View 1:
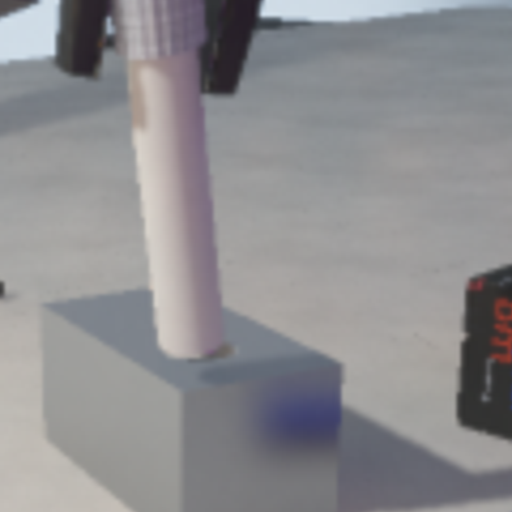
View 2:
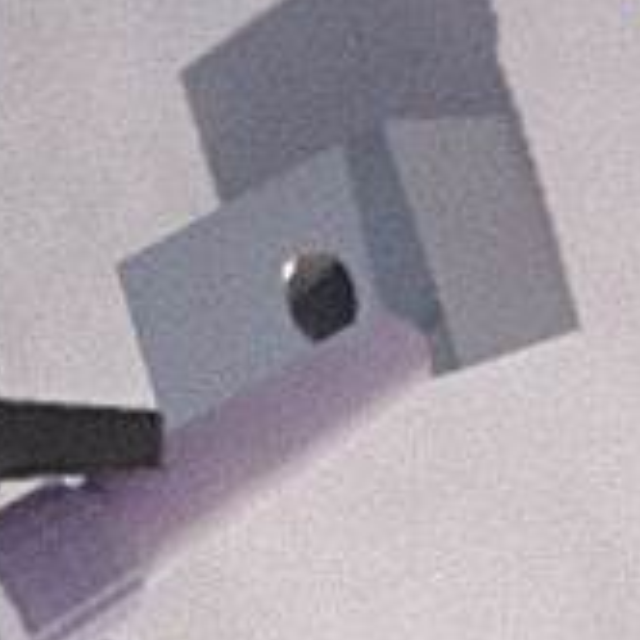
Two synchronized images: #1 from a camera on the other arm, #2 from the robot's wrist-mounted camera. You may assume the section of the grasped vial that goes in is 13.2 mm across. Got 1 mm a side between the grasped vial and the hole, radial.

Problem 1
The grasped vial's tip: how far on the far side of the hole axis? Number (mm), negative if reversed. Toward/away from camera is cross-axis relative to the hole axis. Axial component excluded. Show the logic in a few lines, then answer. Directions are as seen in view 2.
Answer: View 2: leading end at (392, 356), hole at (318, 297)
View 1: leading end at (192, 344), hole at (201, 348)
Let g be the gap along the axis, d the offset away from view 2's camera, and s the offset downward in view 2
s ≈ 11.0 mm
In view 2 it looks -8.4 mm out along the axis: 0.69 g + 0.72 d - 0.03 s = -8.4
In view 1 it looks 0.8 mm out along the axis: 0.95 g + 0.28 d - 0.13 s = 0.8
Solving: g = 7.9 mm, d = -18.8 mm
Final answer: -18.8
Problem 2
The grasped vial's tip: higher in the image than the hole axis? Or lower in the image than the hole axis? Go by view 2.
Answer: lower
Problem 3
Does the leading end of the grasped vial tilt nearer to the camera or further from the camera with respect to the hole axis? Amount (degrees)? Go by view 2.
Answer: further, 7 deg
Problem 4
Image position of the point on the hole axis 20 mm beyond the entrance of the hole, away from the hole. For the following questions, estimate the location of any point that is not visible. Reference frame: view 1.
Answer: (202, 258)
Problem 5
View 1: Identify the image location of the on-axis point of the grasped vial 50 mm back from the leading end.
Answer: (167, 105)
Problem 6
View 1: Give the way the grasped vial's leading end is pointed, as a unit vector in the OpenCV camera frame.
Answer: [0.18, 0.85, 0.49]
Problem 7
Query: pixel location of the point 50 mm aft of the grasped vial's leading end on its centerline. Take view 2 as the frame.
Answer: (158, 507)
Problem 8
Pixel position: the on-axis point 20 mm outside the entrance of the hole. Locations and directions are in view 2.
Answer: (225, 318)
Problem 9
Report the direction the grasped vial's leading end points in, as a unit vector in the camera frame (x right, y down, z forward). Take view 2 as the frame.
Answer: [0.69, -0.33, 0.65]
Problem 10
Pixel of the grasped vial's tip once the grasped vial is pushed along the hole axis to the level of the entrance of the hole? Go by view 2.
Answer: (426, 345)
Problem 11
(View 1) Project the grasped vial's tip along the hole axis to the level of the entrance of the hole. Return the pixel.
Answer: (191, 381)
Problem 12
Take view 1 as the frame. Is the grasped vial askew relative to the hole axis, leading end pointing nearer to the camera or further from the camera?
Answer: further
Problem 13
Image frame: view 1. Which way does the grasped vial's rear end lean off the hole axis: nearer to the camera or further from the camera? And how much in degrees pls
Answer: nearer, 10 deg
